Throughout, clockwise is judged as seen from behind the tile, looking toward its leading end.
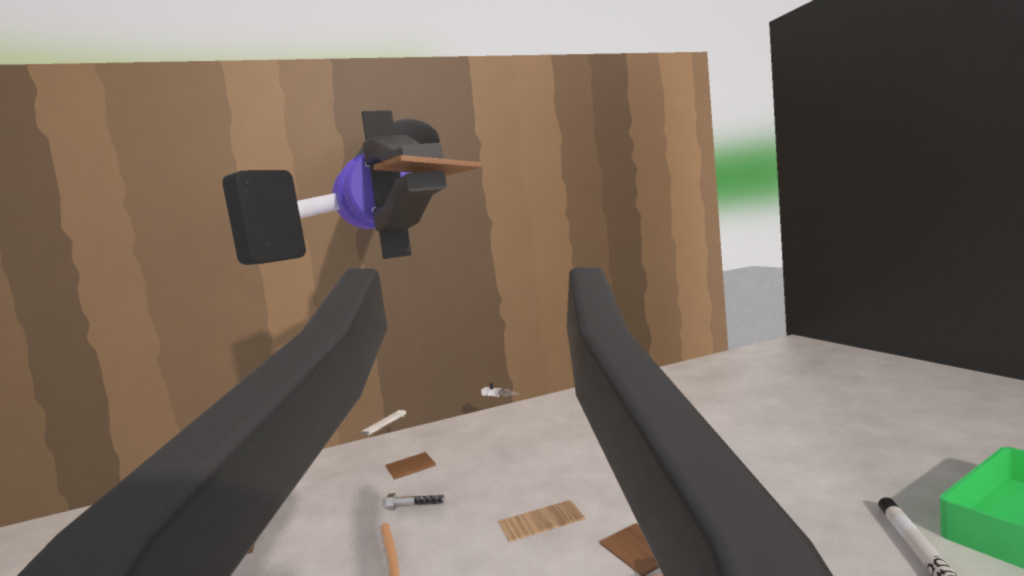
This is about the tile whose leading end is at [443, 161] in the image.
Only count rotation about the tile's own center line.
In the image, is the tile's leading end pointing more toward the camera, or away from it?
Toward

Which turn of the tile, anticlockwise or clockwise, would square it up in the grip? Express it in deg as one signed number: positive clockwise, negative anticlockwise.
+7

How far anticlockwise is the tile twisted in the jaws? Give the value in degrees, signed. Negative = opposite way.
+7
